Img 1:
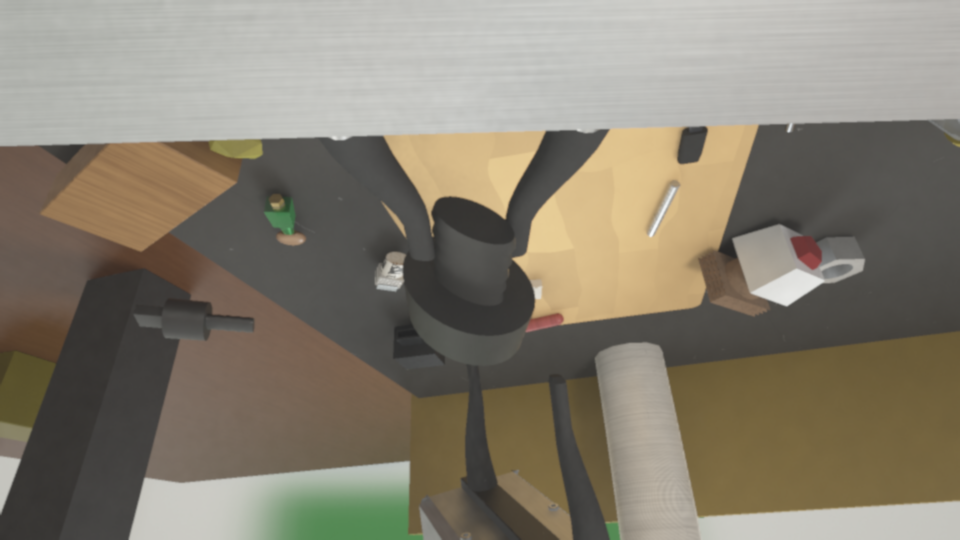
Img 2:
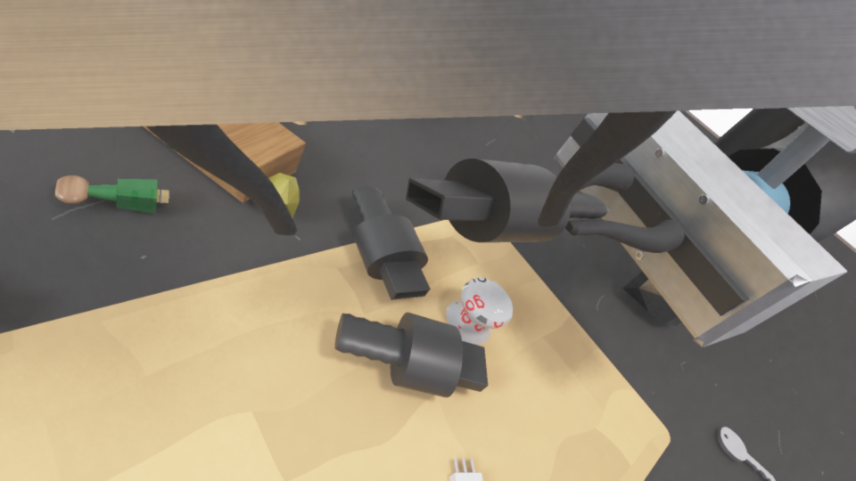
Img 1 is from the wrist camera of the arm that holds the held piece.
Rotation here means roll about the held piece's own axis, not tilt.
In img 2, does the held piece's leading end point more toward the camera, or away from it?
toward
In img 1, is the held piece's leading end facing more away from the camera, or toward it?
away
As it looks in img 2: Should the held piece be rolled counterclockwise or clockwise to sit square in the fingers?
clockwise
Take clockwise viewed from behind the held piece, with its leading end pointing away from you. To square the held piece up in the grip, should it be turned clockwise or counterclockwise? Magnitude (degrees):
counterclockwise, 30°
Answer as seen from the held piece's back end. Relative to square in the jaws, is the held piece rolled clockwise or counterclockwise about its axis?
clockwise
